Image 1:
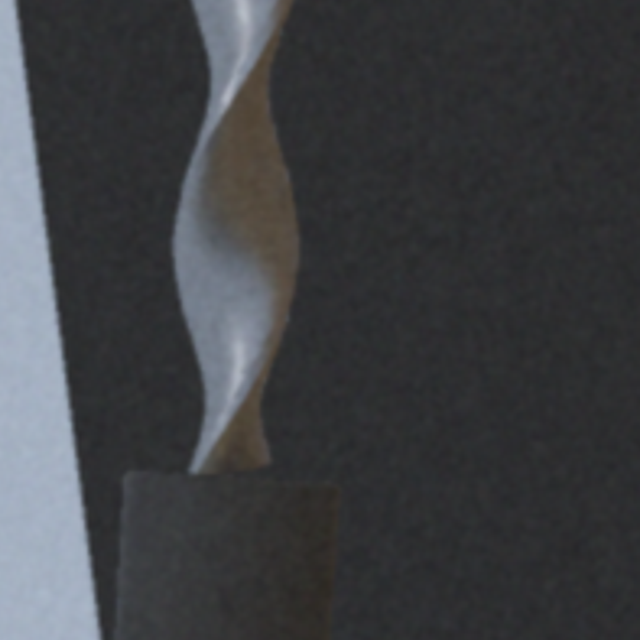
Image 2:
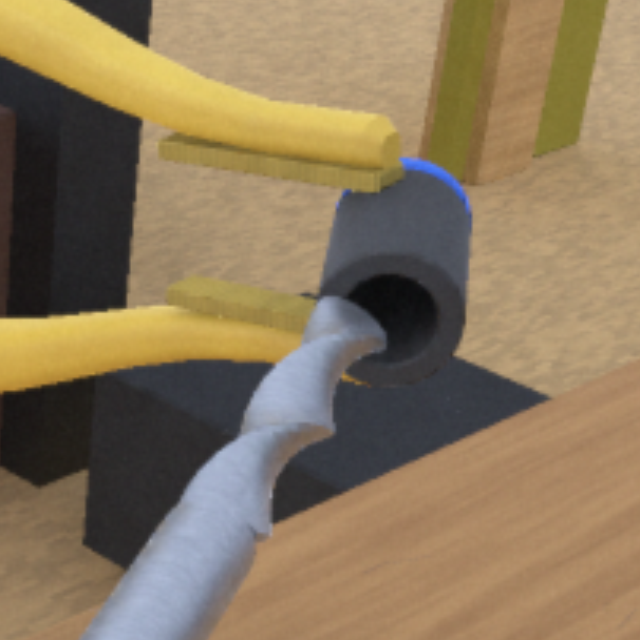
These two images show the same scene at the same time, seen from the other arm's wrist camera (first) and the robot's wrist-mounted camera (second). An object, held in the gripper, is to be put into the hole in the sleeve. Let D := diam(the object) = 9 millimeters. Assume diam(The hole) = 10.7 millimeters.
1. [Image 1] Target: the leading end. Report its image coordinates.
(231, 465)
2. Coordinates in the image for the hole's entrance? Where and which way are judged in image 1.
(232, 477)
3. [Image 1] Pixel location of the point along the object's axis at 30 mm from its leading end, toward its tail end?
(241, 41)
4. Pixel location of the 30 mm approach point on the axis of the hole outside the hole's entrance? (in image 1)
(257, 73)
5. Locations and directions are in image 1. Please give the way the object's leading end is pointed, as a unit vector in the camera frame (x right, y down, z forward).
[-0.02, 0.95, 0.31]
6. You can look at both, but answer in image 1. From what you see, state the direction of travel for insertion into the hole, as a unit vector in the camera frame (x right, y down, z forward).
[-0.06, 0.99, 0.14]
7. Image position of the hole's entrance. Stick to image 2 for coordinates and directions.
(388, 320)
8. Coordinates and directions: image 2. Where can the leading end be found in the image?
(353, 323)
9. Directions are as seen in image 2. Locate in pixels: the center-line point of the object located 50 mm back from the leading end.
(216, 530)
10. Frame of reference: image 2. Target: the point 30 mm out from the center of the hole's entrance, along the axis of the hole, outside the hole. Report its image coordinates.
(370, 448)
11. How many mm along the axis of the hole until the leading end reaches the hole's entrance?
1 mm
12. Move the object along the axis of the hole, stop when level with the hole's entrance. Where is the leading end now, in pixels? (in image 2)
(353, 320)
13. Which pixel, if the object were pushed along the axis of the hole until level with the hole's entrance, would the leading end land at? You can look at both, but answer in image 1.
(230, 477)
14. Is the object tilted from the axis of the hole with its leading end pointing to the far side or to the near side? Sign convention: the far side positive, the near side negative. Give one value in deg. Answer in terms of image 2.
+1
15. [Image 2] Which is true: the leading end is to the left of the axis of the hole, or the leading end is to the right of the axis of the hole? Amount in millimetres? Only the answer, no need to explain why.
left, 4 mm
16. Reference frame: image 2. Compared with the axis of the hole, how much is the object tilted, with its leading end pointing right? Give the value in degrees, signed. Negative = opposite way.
+10
